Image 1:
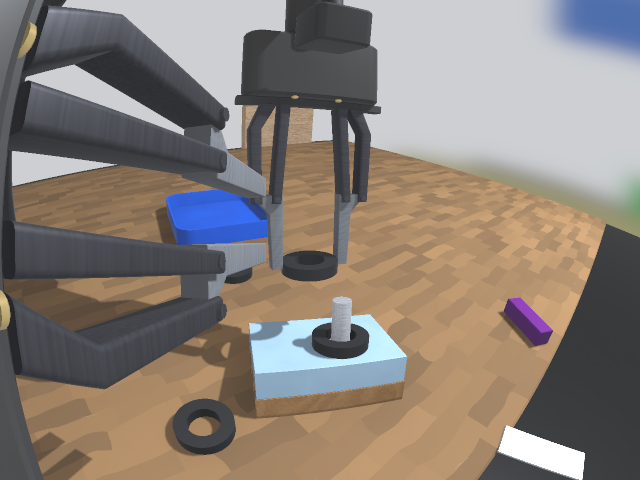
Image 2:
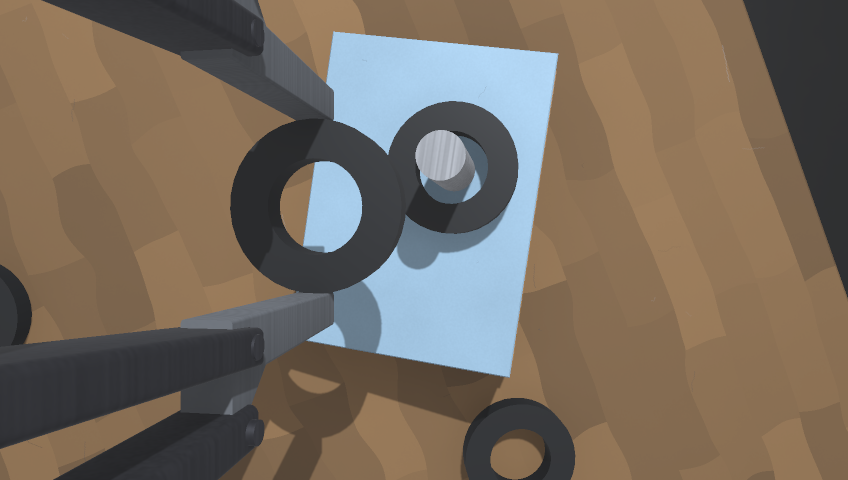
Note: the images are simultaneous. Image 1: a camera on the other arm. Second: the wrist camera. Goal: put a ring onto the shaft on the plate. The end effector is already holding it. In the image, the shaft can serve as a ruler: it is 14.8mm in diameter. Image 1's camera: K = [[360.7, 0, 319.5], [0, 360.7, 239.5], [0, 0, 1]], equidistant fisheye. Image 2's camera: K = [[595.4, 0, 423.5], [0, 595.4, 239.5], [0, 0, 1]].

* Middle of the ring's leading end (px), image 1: [309, 270]
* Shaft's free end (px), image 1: [342, 300]
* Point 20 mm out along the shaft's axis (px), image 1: [343, 275]
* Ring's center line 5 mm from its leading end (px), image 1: [309, 264]
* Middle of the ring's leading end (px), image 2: [324, 207]
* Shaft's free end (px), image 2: [440, 155]
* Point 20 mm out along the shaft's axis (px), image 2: [430, 144]
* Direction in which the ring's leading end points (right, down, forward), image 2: [0.09, -0.05, 0.99]
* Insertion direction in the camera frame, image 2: [0.16, 0.00, 0.99]
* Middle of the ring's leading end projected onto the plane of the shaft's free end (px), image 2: [341, 209]
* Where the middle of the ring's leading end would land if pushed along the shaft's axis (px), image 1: [309, 289]

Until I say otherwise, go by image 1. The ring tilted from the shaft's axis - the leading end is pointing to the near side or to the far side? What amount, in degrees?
Far side, 4 deg

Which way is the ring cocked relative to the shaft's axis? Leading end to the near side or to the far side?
Far side

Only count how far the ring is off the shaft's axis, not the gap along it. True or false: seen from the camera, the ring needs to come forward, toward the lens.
True

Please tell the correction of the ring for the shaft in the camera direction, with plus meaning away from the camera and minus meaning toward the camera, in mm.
-21.4 mm

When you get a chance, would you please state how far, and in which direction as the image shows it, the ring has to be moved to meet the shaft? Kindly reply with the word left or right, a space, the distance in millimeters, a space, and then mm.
right 26.2 mm

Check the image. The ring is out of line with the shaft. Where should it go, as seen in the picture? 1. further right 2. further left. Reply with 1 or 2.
1
